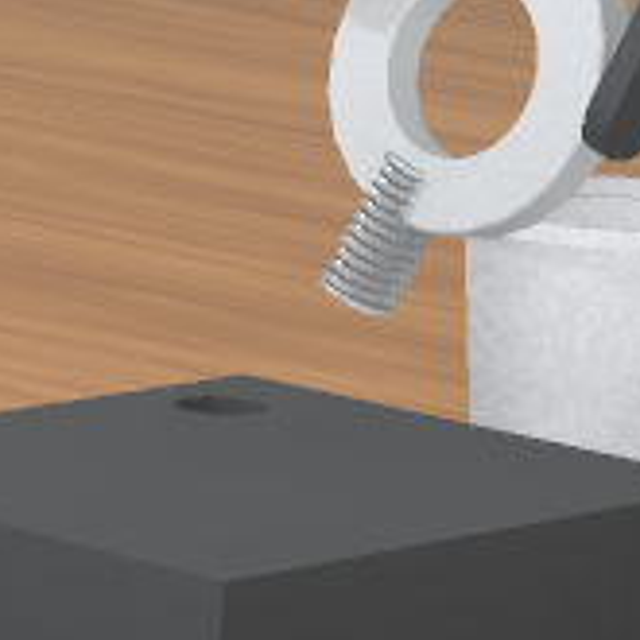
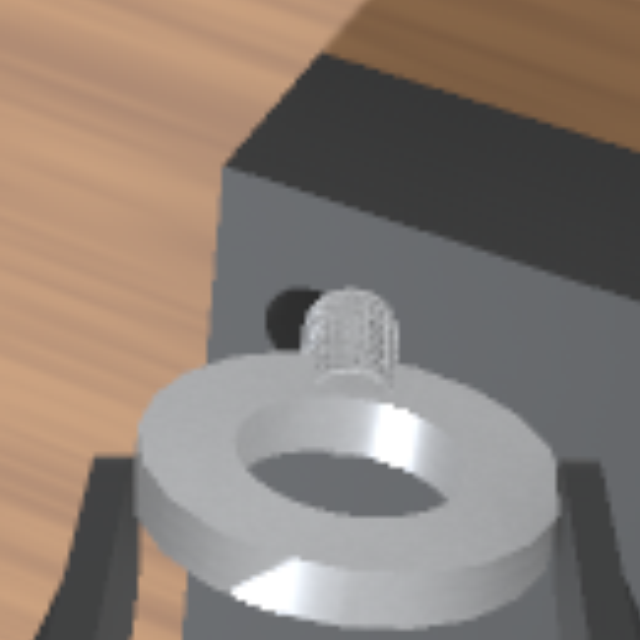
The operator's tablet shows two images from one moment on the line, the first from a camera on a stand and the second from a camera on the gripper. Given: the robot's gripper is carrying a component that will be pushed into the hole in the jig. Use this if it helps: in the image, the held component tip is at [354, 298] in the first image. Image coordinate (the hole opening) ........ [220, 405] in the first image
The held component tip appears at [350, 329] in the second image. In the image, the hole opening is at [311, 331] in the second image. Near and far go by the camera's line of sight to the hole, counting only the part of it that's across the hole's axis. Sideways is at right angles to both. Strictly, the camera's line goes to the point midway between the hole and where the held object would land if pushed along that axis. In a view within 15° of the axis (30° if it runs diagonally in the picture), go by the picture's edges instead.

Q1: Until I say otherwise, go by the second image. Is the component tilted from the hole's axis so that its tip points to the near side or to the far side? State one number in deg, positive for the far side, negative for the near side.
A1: 18
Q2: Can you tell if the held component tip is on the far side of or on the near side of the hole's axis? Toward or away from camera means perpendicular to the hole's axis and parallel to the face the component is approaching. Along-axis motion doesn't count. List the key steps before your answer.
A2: The second image: tip at [350, 329], hole at [311, 331]
The first image: tip at [354, 298], hole at [220, 405]
Let g be the gap along the axis, d the offset away from the second image's camera, and s the offset to the right in the second image
s ≈ 2.6 mm
In the second image it looks -2.0 mm out along the axis: 0.66 g + 0.75 d - 0.01 s = -2.0
In the first image it looks 10.9 mm out along the axis: 0.98 g - 0.08 d - 0.17 s = 10.9
Solving: g = 10.6 mm, d = -12.0 mm
Answer: Near side
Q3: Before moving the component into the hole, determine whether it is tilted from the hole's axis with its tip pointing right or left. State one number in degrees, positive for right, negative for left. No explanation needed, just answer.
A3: -15
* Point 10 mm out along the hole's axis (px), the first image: [228, 302]
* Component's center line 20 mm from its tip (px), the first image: [453, 113]
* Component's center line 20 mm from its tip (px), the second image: [347, 451]
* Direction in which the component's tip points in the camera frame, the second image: [0.01, -0.49, 0.87]
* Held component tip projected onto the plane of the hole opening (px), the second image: [398, 263]
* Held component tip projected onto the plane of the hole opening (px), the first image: [345, 406]
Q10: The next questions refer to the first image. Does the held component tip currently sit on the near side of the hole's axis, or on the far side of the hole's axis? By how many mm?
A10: 3.2 mm to the far side
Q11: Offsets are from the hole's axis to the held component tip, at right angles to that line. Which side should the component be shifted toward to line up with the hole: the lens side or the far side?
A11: the lens side
